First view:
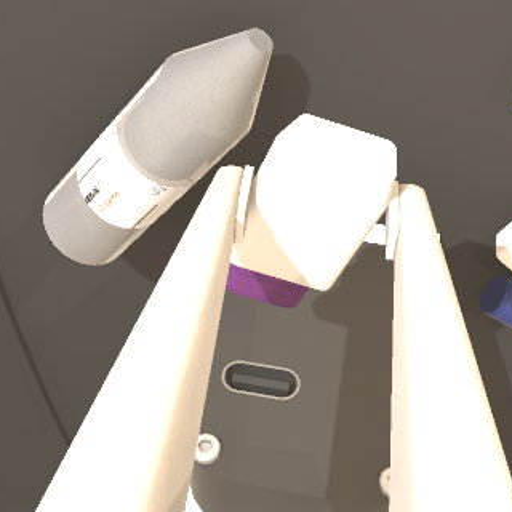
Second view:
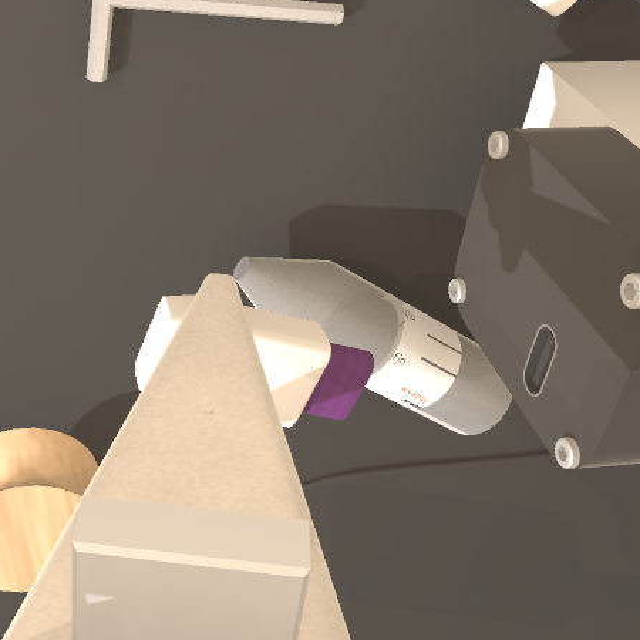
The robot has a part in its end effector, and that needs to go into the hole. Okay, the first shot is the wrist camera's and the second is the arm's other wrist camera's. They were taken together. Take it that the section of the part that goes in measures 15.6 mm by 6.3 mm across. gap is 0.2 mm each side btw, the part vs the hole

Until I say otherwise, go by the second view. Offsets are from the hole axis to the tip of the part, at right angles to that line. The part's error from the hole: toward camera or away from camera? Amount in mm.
Toward camera, 3.7 mm.
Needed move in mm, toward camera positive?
-3.7 mm
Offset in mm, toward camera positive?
3.7 mm
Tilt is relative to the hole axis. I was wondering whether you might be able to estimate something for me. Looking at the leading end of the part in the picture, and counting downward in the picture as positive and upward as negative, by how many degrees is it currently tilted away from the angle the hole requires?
+14°
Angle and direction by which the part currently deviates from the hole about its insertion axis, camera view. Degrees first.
4° counterclockwise
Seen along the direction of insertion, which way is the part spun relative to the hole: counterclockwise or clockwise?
It's spun counterclockwise.
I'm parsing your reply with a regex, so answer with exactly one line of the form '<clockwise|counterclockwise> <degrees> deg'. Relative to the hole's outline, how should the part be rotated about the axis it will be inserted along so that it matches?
clockwise 4 deg
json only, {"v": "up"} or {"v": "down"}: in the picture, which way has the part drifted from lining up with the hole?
{"v": "down"}
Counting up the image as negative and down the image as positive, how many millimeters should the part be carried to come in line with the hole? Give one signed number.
-2.6 mm
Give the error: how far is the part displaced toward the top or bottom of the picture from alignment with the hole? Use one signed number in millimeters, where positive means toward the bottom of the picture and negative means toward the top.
+2.6 mm
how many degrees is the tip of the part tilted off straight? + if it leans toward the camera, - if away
-12°
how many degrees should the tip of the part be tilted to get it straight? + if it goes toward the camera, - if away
+12°
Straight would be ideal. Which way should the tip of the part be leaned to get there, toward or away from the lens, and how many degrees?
Toward the lens, 12°
